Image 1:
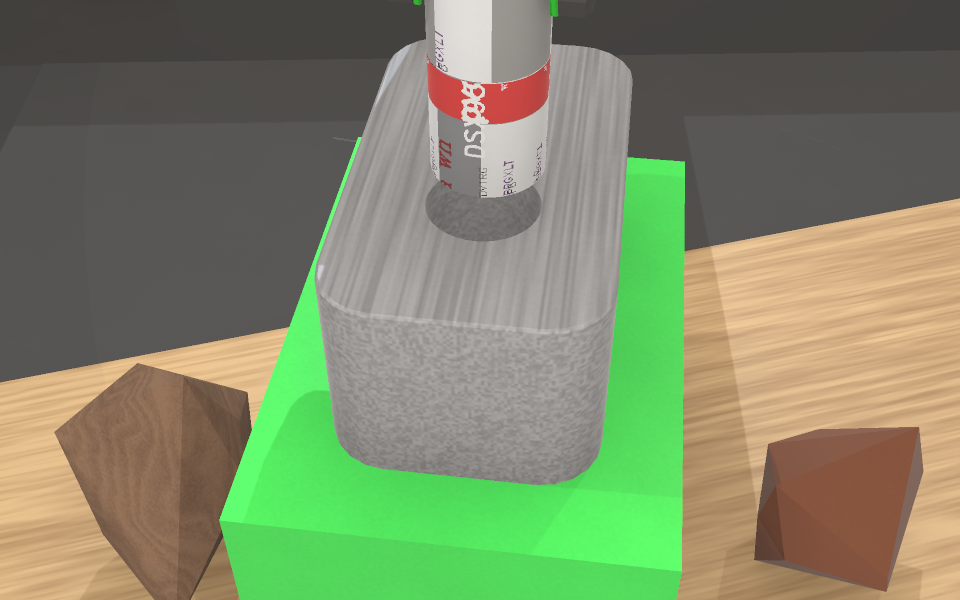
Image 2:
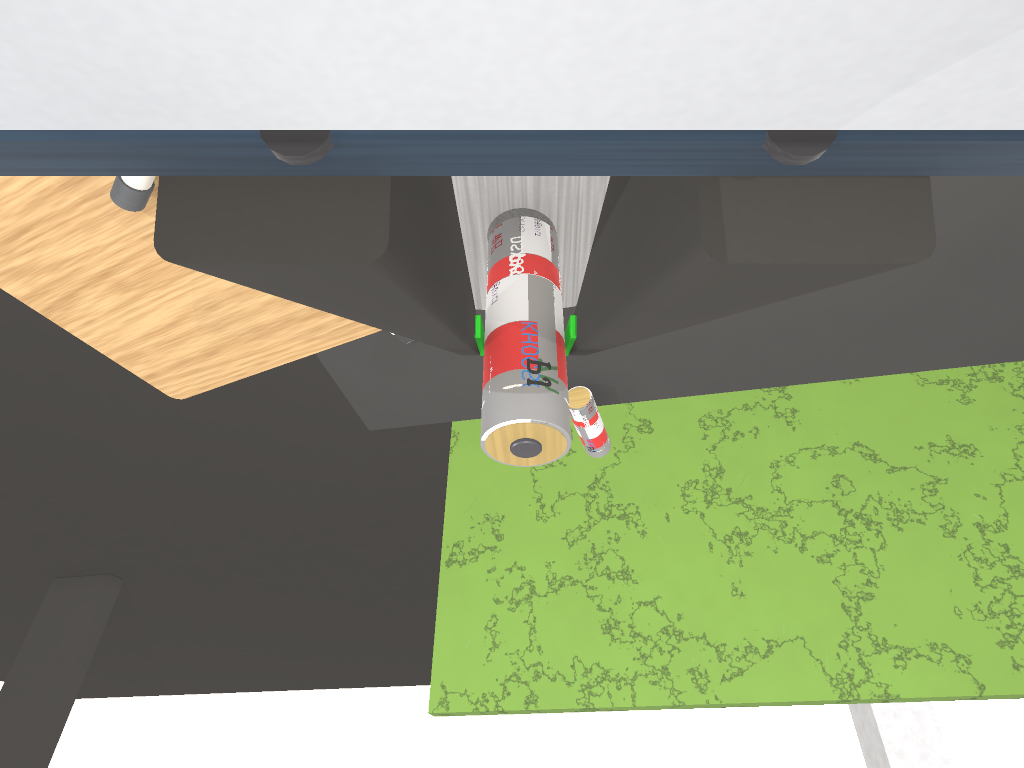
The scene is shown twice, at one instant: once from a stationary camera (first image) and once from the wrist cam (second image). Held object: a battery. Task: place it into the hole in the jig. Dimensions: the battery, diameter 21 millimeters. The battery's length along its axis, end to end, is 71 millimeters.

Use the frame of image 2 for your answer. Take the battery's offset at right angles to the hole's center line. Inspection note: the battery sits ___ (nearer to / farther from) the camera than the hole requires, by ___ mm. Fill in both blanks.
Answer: Nearer to, 3 mm
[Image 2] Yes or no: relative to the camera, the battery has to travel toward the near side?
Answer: No
